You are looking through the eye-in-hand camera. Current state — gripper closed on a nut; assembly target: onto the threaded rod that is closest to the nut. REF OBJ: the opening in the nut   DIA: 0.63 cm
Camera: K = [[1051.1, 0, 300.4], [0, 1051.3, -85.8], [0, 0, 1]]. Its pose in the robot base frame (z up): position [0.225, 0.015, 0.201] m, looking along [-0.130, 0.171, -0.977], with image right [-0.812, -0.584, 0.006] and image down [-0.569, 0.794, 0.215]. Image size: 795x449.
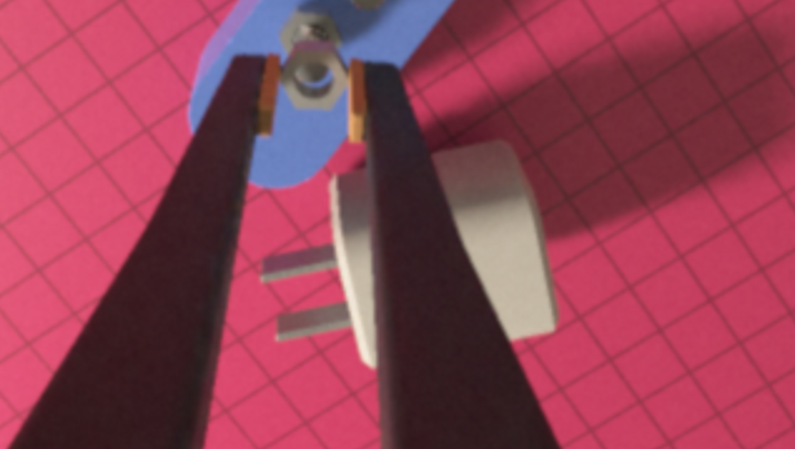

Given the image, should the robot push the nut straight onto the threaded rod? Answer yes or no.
No. Swing the nut's tail end 2.3° right, pivoting on its leading end. Then guide it straight on.

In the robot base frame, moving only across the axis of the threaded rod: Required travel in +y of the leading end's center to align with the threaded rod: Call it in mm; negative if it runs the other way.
1

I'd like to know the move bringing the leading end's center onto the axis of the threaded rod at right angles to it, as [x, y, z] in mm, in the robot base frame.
[0.1, 0.6, 0.0]

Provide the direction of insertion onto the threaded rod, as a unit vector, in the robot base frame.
[0.00, 0.00, -1.00]

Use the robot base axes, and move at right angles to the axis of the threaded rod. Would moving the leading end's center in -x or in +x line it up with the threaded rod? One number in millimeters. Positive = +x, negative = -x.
0
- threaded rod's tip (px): (311, 67)
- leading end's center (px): (314, 68)
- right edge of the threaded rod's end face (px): (329, 66)
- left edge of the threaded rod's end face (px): (293, 68)
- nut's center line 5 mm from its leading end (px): (314, 80)
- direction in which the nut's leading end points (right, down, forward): [0.03, -0.23, 0.97]
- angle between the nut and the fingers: 0.0°
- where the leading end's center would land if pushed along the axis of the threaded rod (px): (314, 65)
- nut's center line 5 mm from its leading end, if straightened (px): (315, 79)
